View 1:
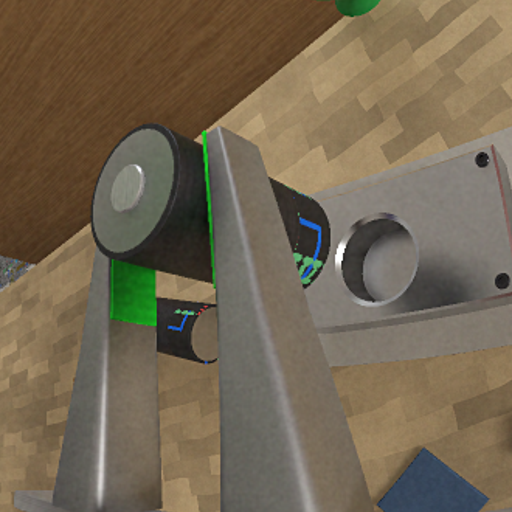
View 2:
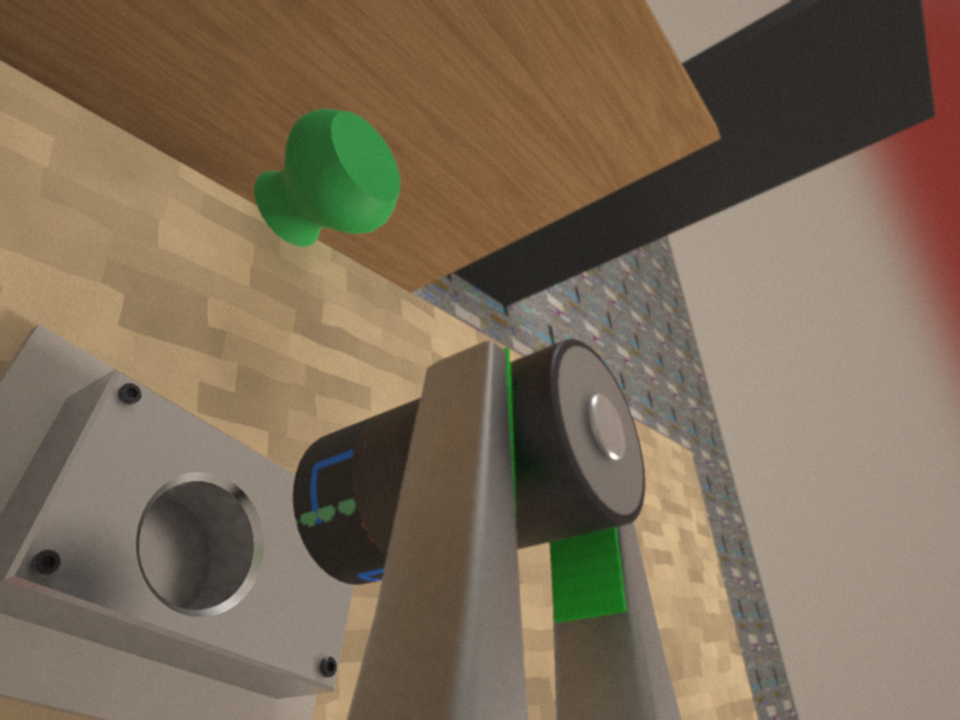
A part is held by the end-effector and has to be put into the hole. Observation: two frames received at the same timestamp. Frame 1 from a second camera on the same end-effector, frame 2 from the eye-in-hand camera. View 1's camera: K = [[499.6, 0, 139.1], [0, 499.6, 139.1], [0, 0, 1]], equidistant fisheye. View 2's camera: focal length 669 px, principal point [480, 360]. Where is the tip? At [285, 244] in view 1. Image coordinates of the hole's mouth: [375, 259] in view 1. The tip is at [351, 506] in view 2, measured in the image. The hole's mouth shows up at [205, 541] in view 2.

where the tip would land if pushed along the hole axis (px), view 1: [369, 273]
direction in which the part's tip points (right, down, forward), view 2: [-0.80, 0.33, 0.50]
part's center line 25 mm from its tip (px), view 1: [233, 226]
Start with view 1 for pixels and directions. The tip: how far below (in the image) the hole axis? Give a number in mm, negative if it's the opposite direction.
+6
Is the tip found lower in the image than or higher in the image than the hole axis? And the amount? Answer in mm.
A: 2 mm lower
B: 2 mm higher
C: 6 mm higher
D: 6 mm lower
D
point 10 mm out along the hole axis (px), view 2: [228, 534]
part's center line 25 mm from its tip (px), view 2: [441, 478]
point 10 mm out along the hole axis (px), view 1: [364, 254]
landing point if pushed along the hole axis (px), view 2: [188, 556]
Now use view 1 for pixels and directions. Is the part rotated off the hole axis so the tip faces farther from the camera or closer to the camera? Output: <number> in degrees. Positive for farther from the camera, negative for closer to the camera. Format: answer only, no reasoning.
0
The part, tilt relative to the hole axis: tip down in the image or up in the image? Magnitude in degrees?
0°
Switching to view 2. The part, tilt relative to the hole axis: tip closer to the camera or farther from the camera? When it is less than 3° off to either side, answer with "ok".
ok
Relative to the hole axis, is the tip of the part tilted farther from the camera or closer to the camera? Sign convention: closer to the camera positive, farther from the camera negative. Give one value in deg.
0
